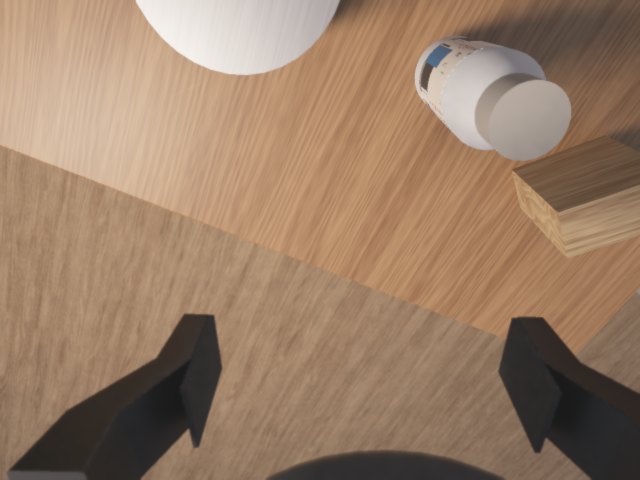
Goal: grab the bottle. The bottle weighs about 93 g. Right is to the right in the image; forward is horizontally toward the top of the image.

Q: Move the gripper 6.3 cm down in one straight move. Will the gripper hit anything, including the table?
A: No
